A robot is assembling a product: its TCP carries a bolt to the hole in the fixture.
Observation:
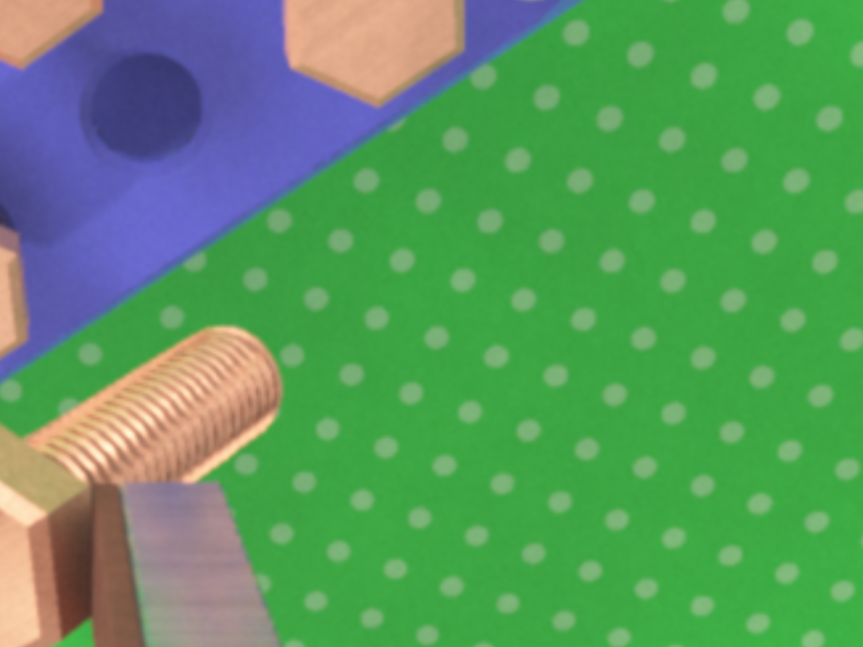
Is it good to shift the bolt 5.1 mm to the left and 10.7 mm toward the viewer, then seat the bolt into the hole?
Not yet. Swing the bolt's back end 28° to the right and 8° away from the viewer, pivoting on its tip. Then make that move, and slide it straight in.
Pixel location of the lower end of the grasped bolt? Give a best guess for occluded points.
(230,381)
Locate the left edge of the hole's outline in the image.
(91,118)
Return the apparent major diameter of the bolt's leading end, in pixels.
114 px
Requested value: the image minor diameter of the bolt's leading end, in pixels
98 px
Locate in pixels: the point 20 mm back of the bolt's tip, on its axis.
(116,458)
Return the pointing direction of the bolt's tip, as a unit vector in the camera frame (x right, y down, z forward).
[0.53, -0.35, 0.77]
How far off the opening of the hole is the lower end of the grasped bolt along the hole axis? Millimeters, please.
44.3 mm
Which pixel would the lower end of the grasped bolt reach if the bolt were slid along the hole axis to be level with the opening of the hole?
(207,207)
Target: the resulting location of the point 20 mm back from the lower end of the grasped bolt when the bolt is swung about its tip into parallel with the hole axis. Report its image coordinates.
(245,488)
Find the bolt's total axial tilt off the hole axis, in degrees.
29°
